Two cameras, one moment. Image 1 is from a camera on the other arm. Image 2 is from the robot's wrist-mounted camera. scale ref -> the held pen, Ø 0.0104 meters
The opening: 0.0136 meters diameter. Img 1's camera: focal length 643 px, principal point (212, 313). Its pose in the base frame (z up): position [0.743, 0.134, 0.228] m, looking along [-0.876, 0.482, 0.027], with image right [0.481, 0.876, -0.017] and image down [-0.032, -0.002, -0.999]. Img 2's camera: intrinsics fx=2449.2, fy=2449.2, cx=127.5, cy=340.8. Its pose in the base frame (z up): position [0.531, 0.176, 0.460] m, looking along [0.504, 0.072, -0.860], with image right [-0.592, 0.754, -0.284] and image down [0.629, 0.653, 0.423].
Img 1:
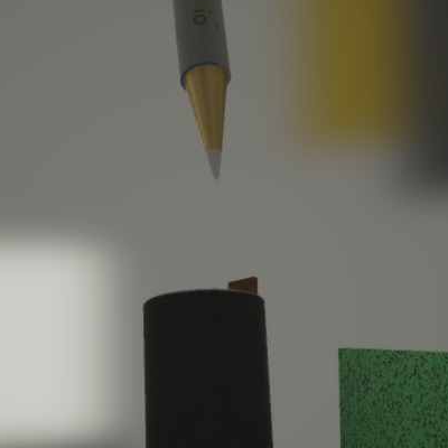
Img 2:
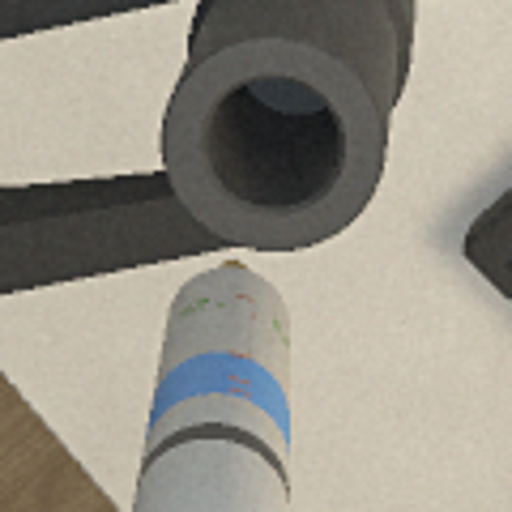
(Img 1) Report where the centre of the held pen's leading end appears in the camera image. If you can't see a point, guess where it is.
(216, 179)
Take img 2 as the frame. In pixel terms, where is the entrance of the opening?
(272, 145)
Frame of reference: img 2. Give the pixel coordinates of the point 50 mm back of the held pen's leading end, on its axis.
(219, 423)
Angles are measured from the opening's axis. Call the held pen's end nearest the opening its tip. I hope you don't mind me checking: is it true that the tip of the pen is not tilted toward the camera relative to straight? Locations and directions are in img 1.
No
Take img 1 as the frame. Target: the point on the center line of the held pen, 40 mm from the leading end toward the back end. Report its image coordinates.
(198, 11)
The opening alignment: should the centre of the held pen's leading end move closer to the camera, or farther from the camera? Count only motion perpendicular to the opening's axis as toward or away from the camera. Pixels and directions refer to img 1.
Farther
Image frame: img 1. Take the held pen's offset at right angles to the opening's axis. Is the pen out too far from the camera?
No
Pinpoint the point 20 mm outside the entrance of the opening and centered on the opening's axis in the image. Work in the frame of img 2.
(255, 205)
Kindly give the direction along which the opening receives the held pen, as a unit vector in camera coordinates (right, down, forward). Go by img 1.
[0.04, 0.98, -0.20]
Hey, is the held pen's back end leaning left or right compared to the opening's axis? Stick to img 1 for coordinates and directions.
Left
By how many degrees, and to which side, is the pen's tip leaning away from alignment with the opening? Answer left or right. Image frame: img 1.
3.2 degrees, right
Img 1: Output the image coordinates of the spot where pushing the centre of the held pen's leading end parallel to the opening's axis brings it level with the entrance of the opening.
(222, 298)
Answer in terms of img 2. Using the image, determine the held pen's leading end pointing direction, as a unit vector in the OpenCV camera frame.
[0.06, -0.27, 0.96]
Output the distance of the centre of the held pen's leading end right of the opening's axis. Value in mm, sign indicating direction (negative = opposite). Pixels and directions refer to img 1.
3
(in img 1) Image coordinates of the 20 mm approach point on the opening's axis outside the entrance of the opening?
(199, 203)
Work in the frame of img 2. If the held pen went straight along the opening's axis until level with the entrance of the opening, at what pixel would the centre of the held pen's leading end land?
(255, 186)
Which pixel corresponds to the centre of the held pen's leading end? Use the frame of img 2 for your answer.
(234, 261)
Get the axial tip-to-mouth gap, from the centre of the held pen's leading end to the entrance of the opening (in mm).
24 mm
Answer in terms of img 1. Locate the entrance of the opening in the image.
(203, 302)
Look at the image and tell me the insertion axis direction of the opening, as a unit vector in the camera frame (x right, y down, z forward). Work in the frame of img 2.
[0.13, -0.35, 0.93]
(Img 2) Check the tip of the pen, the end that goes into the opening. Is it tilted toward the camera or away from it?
Away from it
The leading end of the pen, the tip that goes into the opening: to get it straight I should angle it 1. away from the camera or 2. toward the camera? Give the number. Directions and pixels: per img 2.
2
